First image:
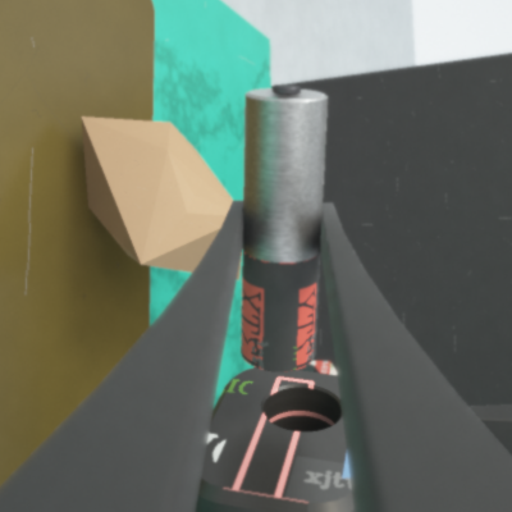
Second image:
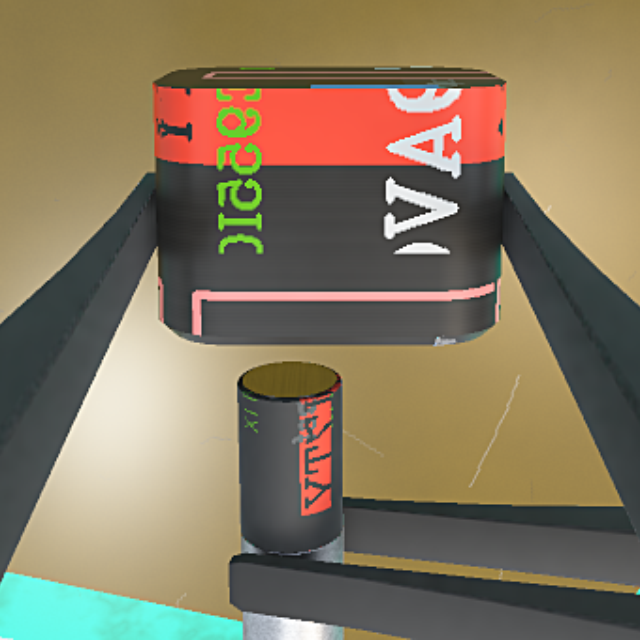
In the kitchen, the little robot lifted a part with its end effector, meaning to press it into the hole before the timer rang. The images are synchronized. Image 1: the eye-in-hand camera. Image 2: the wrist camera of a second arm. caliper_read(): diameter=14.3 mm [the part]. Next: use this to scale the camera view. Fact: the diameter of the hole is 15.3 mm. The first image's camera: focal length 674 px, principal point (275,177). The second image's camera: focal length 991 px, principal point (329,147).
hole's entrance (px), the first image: (302,406)
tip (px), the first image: (278,353)
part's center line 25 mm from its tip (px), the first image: (281,230)
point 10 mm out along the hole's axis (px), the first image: (304,360)
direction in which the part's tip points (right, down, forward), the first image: [-0.03, 0.97, 0.26]
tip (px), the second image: (289,378)
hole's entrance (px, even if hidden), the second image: (281,311)
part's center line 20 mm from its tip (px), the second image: (291,515)
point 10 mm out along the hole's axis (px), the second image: (282,384)
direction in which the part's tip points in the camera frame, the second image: [-0.01, -0.99, -0.15]
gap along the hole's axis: 1.12 cm
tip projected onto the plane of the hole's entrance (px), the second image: (289,299)
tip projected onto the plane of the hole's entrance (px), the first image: (276,405)

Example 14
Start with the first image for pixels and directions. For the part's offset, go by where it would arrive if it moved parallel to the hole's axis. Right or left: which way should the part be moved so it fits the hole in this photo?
right

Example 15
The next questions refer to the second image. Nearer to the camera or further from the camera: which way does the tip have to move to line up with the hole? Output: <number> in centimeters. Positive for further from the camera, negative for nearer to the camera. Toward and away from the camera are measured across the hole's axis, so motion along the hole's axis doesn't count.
-0.49

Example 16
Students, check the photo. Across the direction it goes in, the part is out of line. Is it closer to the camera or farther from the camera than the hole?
Farther
